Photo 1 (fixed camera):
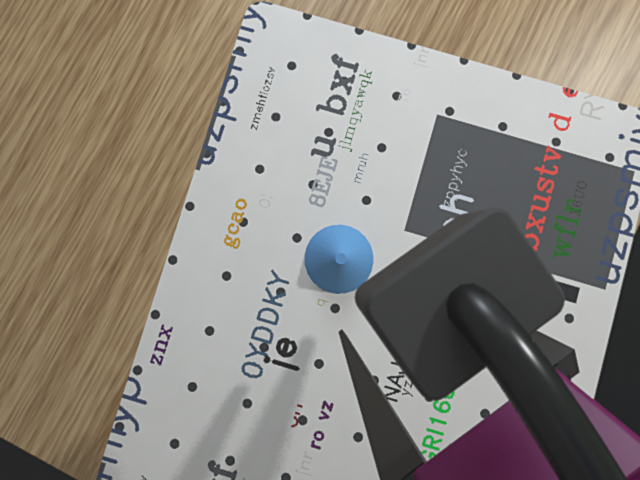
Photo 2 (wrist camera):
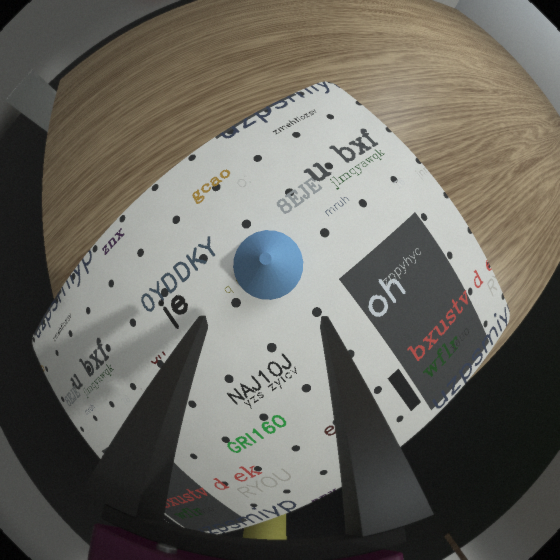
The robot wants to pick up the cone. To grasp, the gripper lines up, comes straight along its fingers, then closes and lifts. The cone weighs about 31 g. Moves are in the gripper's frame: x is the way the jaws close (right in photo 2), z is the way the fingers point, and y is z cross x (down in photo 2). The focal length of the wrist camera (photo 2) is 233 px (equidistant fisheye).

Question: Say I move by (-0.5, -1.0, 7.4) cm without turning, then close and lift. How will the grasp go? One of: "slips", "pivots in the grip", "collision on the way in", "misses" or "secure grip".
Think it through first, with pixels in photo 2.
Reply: Open fingertips: (223, 248) and (301, 247)
Their height above the table: 2.0 cm
Way in: clear.
The fingers overlap it by 1.6 cm from their tips.
They meet a corner or a slope.
That's too steep for friction to hold.
Answer: slips

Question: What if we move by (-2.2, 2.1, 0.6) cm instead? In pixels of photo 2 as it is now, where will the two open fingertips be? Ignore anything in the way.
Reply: (184, 338) and (280, 341)

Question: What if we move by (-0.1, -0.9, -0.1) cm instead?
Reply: (200, 309) and (319, 310)

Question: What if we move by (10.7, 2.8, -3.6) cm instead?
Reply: (404, 397) and (477, 378)

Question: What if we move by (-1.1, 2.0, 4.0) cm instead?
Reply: (212, 304) and (295, 304)

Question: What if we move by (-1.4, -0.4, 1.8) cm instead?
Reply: (191, 295) and (292, 295)

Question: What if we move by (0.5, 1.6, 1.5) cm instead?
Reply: (225, 323) and (322, 323)

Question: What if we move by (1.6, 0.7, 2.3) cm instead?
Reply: (242, 305) and (339, 305)
